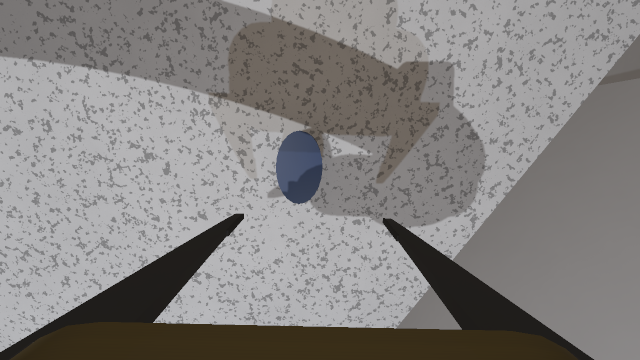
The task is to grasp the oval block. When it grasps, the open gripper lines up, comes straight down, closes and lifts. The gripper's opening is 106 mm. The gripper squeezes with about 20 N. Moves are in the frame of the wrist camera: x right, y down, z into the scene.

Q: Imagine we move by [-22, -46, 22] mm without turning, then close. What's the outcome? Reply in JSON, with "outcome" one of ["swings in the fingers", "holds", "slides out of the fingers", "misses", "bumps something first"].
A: {"outcome": "holds"}
